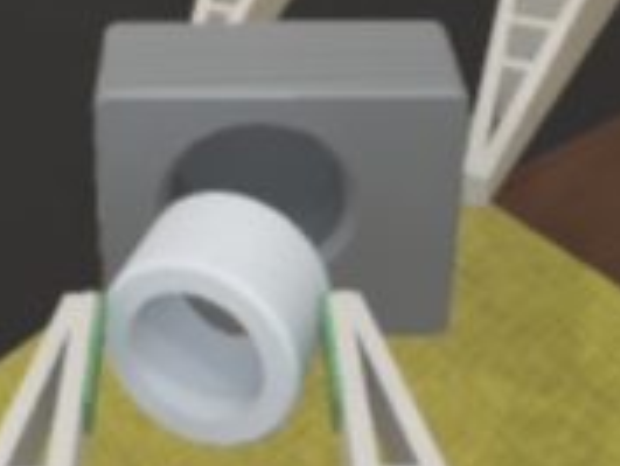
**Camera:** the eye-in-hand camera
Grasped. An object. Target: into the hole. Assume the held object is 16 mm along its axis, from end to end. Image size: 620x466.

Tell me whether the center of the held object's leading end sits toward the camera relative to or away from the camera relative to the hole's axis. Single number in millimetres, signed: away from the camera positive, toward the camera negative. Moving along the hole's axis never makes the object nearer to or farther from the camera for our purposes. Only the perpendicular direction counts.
-1.8
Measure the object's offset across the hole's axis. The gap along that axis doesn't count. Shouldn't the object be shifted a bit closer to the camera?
No
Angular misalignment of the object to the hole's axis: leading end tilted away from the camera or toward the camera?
Away
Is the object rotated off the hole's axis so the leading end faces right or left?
Right
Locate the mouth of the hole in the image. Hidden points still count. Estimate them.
(257, 207)
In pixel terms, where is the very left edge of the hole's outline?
(168, 211)
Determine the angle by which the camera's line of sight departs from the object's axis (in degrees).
42°
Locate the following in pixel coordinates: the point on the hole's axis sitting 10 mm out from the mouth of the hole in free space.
(260, 253)
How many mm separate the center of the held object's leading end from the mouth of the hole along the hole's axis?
17.1 mm
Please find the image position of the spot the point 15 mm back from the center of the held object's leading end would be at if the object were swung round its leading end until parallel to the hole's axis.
(238, 366)
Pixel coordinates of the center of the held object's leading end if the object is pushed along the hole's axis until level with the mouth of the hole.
(233, 199)
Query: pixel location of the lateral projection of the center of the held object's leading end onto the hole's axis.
(262, 289)
